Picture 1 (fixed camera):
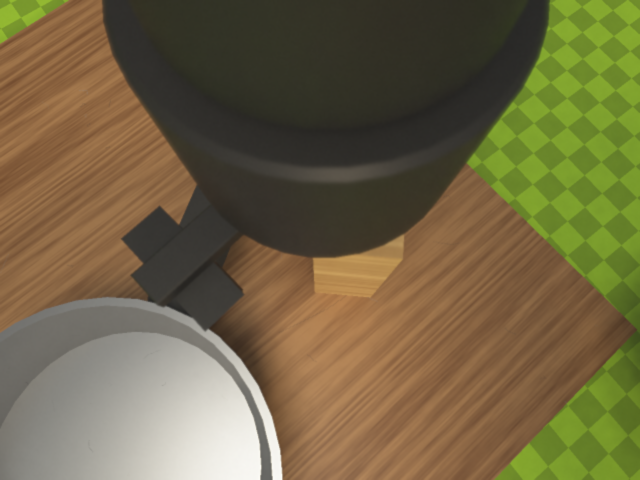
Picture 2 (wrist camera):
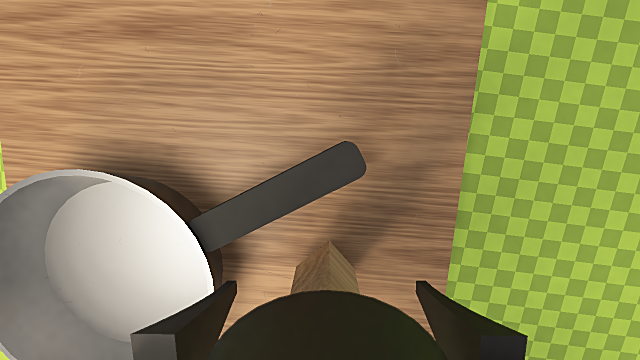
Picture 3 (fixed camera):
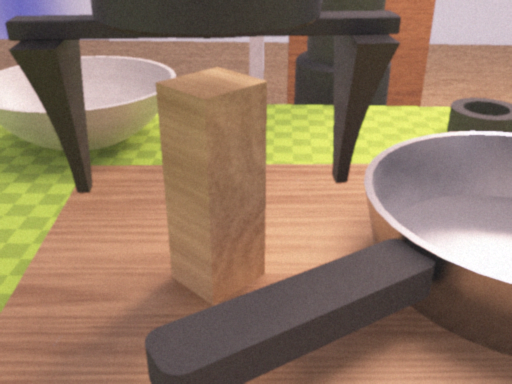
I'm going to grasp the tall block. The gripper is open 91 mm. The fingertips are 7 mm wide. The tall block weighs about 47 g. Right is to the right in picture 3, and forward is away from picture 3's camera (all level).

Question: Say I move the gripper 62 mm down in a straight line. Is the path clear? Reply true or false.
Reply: false
